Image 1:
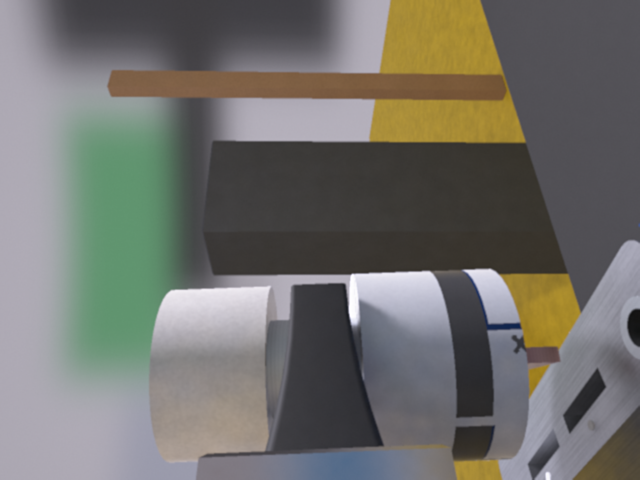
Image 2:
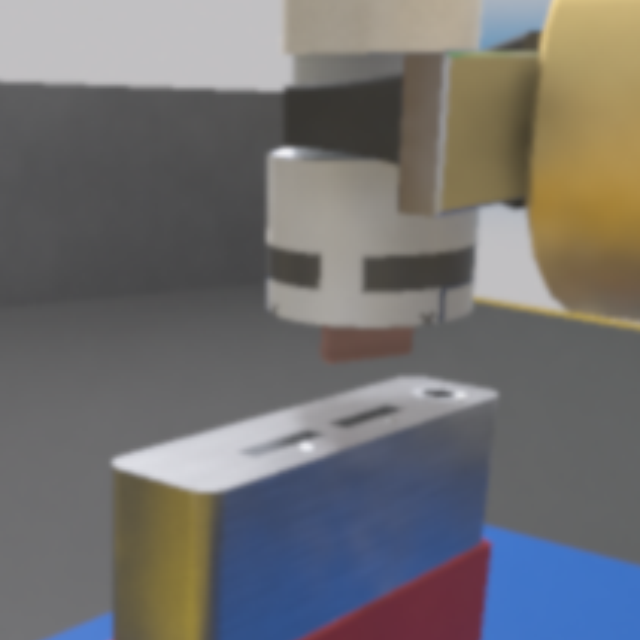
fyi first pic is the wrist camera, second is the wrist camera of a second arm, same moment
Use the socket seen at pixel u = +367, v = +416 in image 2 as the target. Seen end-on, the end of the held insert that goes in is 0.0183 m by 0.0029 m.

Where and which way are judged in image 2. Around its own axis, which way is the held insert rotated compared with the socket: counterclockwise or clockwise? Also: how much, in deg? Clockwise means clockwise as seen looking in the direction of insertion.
27° clockwise
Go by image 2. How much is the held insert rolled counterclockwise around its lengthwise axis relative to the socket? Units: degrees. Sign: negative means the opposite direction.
-27
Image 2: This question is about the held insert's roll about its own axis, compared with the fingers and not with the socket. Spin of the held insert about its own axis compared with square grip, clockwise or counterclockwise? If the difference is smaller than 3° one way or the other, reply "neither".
clockwise
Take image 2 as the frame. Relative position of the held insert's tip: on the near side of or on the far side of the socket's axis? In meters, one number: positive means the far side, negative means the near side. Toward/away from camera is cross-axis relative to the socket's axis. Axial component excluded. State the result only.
0.009
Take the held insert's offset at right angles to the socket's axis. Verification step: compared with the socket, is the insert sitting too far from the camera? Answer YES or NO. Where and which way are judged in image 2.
YES
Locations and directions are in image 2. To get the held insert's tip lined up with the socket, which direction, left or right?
right
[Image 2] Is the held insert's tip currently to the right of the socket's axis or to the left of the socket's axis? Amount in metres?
0.001 m left
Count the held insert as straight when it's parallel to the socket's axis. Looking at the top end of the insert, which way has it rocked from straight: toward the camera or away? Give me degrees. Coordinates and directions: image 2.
Toward the camera, 2°
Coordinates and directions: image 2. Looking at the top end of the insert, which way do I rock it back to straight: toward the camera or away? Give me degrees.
Away from the camera, 2°
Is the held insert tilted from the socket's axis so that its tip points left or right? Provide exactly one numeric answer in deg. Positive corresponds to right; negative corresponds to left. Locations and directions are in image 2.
2
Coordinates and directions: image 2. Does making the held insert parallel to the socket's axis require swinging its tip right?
no
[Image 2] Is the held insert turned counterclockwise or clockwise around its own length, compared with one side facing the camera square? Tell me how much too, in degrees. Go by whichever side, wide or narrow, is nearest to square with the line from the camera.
30° counterclockwise
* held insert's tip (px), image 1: [541, 359]
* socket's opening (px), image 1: [582, 402]
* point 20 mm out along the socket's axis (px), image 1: [486, 403]
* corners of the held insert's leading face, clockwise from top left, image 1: [525, 356], [558, 346], [560, 361], [527, 369]
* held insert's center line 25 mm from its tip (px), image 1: [417, 363]
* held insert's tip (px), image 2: [366, 357]
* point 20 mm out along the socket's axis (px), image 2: [375, 308]
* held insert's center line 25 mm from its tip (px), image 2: [371, 223]
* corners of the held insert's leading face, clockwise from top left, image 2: [322, 360], [402, 351], [409, 354], [329, 363]
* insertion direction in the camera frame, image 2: [-0.02, 0.95, 0.32]
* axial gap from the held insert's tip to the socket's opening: 0.009 m
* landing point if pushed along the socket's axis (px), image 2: [363, 403]
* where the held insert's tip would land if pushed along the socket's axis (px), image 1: [585, 358]
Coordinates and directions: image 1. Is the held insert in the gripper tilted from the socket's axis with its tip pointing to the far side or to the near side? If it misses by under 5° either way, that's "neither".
neither
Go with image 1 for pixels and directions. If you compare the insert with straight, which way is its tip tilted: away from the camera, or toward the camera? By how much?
Toward the camera, 3 degrees
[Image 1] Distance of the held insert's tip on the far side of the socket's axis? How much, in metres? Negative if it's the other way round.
-0.003
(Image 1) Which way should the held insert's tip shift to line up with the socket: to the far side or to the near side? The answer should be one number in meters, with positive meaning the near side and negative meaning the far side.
-0.003
